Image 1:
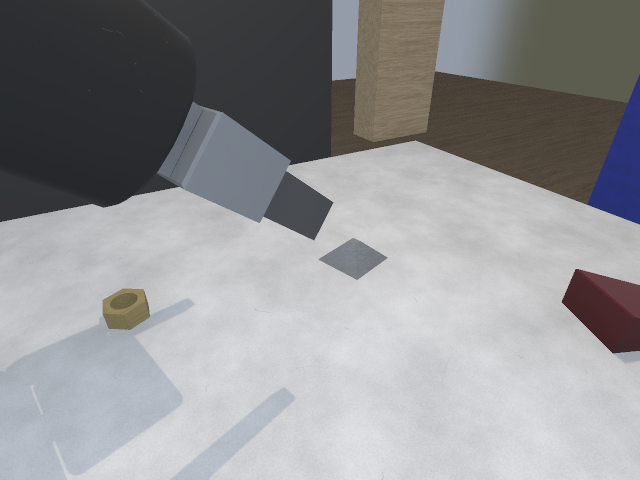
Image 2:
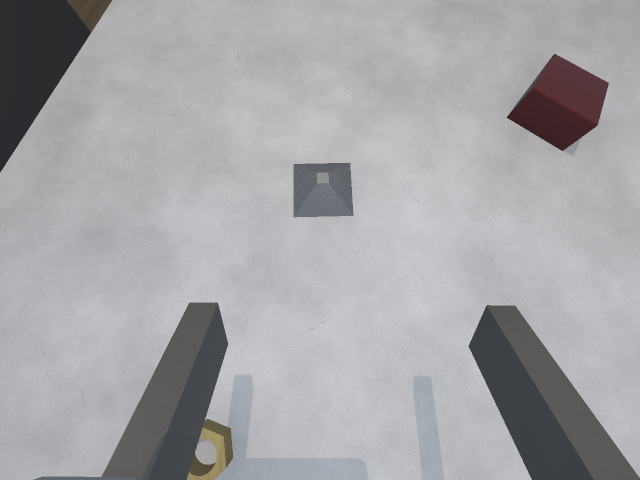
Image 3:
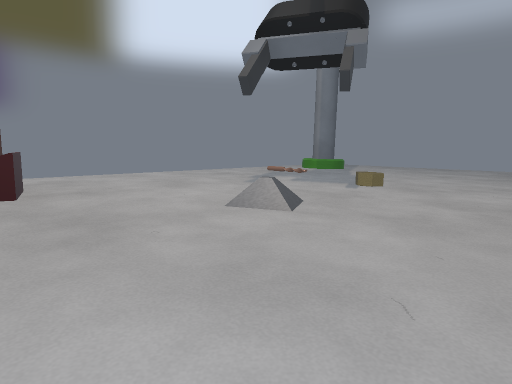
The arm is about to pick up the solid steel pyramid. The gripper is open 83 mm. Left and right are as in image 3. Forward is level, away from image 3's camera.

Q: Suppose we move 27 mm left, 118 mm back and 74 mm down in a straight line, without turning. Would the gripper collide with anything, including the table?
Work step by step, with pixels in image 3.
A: Path of the gripper's tip: (291, 83) to (262, 174)
Height above the table: 94 mm to 21 mm
Nothing is in the way.
Answer: No.
